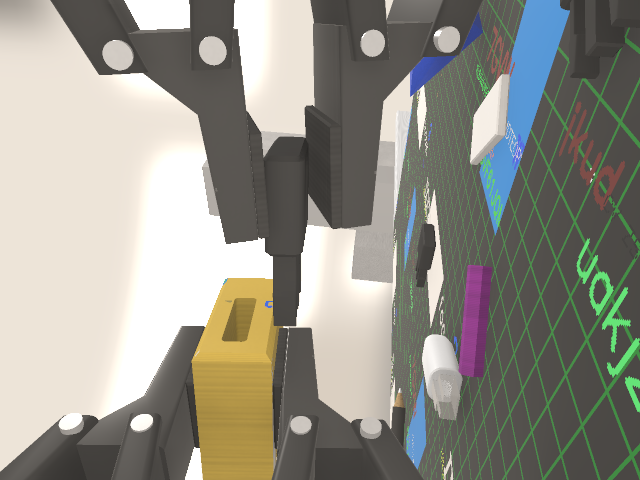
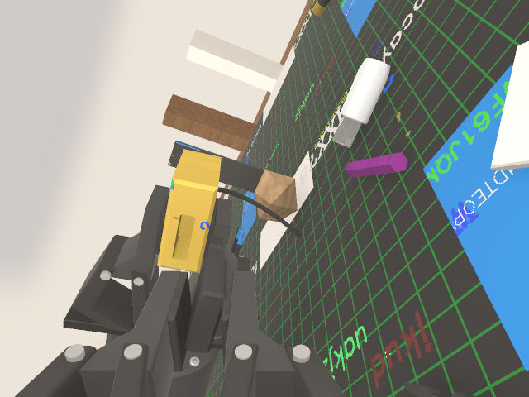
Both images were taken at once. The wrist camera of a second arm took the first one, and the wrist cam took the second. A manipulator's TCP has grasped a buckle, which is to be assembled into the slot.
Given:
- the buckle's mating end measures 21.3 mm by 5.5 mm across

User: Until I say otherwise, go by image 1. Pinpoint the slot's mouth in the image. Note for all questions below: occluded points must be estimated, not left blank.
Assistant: [240, 318]
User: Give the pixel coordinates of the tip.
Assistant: [288, 306]
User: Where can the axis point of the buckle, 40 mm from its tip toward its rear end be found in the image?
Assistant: [287, 152]
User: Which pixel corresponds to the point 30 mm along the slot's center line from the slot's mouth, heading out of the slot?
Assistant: [235, 212]
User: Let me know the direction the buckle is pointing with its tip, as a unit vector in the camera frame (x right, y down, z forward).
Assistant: [-0.02, 0.93, 0.37]
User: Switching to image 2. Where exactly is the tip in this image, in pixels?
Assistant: [211, 255]
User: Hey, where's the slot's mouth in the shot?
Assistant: [183, 238]
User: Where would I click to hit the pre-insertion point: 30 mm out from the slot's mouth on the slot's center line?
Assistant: [173, 280]
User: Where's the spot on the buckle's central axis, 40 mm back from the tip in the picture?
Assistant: [205, 321]
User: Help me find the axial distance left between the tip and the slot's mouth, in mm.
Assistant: 5.4 mm
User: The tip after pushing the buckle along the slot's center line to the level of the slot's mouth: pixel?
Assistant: [212, 248]
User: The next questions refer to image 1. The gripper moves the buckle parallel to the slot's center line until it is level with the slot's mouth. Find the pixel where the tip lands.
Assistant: [288, 324]
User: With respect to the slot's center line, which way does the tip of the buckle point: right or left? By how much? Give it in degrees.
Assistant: 0°
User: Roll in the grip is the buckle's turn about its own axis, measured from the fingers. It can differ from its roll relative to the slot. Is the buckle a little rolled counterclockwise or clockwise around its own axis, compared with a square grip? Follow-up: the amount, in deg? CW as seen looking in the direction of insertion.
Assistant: Clockwise, 16°
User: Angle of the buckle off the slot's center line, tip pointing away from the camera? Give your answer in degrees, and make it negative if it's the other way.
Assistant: 0
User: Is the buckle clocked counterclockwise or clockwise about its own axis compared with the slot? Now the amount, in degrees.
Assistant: Clockwise, 2°
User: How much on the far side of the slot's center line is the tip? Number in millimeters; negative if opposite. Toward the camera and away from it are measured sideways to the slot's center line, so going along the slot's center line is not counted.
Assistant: -4.1
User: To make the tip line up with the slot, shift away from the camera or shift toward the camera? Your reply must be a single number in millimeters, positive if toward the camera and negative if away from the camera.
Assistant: -4.1
